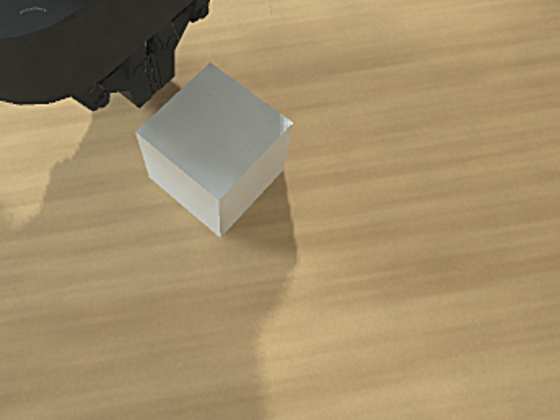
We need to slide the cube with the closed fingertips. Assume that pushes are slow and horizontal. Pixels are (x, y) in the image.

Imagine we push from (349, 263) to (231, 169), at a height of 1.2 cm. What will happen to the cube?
It slides along with almost no turn.
